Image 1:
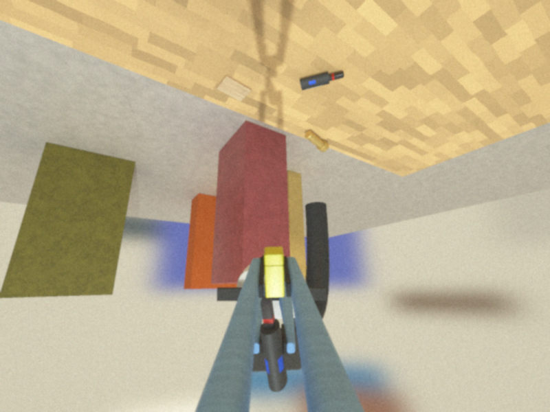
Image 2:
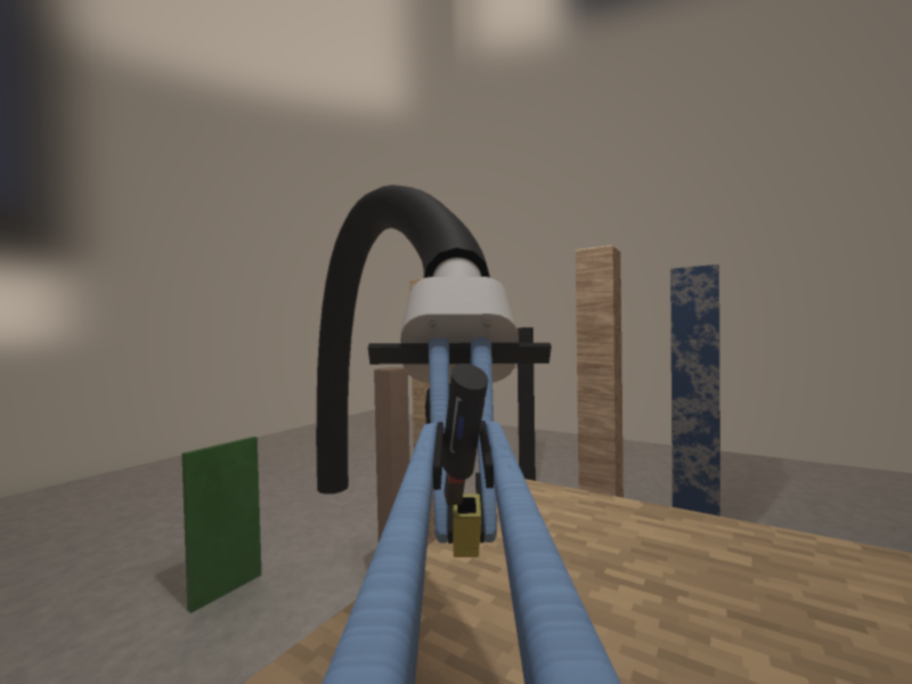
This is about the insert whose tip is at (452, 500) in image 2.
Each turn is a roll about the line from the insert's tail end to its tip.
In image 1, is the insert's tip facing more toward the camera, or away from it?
Toward

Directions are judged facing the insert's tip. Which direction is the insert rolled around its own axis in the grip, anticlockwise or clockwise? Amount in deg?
Clockwise, 12°

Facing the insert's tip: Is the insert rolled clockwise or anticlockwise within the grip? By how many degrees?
Clockwise, 12°
